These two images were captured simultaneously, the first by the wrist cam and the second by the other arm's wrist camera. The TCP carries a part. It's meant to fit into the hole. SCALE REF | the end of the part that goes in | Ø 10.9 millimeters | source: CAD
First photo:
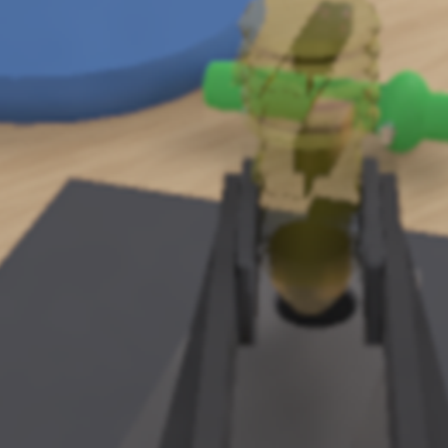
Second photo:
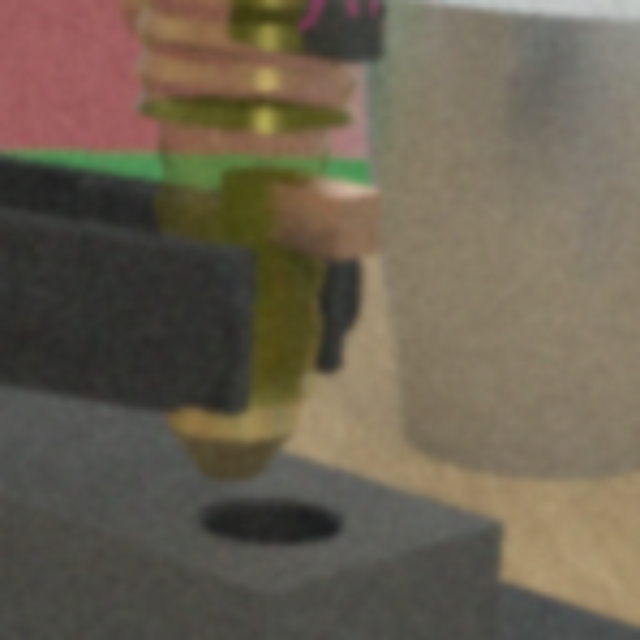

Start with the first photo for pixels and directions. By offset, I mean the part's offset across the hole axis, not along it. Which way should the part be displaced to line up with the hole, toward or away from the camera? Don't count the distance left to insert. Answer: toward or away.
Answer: away
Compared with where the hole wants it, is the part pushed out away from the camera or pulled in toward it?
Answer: Pulled in
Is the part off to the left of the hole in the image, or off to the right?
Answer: It's off to the left.
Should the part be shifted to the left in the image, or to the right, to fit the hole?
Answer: It should be shifted to the right.
